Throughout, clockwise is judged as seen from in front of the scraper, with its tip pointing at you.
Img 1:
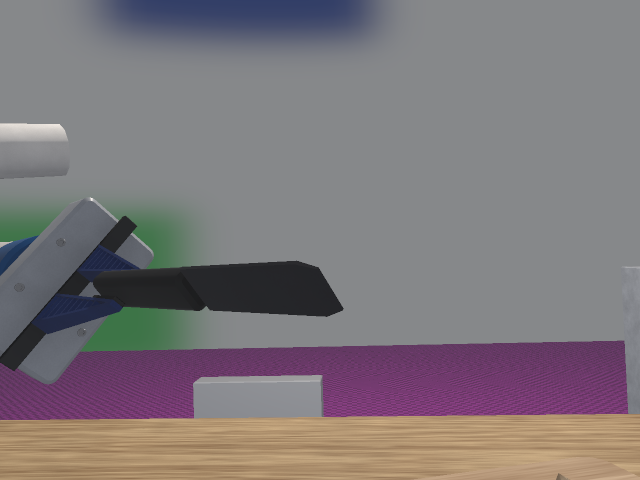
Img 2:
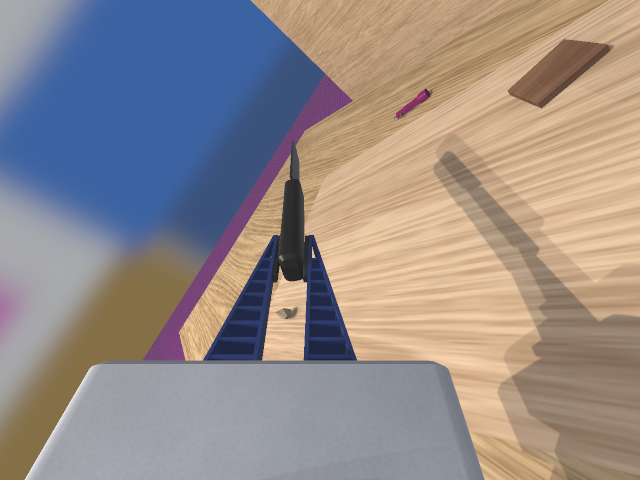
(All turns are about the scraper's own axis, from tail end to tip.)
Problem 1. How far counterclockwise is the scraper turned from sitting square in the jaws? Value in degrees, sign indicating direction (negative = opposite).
-11
